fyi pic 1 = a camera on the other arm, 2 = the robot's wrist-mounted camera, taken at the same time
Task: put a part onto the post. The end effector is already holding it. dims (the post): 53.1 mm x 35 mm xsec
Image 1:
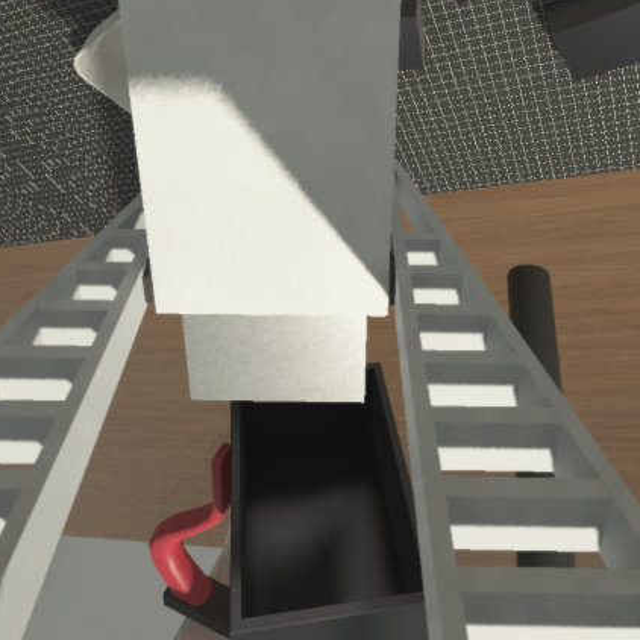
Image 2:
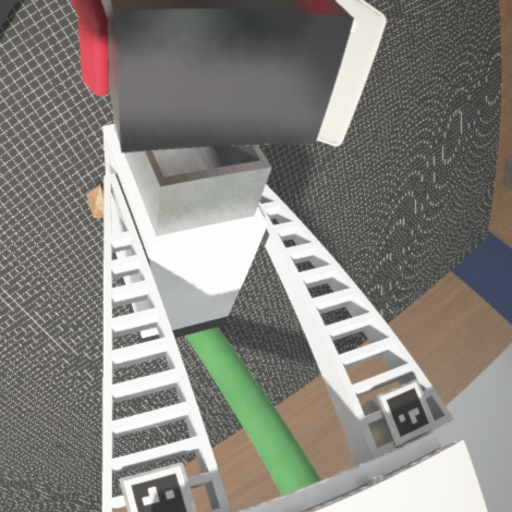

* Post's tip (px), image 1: [287, 311]
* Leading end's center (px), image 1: [319, 471]
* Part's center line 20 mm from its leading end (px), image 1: [320, 524]
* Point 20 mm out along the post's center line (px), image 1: [289, 375]
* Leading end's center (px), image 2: [191, 70]
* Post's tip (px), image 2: [186, 117]
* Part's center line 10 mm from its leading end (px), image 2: [193, 34]
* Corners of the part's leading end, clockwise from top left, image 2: [96, 24], [235, 19], [315, 145], [121, 154]
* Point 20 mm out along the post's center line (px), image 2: [191, 66]
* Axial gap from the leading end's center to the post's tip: 31.5 mm
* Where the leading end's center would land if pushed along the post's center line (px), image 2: [181, 158]
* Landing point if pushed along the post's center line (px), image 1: [318, 366]
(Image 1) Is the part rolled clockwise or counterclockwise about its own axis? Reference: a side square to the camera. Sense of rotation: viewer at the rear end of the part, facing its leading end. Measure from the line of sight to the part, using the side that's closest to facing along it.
Clockwise
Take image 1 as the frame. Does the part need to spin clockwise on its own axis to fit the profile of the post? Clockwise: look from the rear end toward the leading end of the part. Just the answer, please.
No
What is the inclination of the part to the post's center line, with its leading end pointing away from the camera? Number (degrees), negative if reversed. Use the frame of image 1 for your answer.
-3
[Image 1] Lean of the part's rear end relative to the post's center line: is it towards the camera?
No
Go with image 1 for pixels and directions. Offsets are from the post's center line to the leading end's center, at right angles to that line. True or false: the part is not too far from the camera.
True
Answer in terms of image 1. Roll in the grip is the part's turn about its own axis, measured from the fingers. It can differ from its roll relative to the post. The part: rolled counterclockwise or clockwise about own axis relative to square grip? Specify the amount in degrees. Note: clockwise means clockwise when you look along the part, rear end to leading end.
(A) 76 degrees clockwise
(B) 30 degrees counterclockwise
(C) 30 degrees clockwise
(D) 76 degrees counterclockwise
C
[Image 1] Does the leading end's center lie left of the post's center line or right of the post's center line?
Right
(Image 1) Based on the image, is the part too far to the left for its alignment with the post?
No
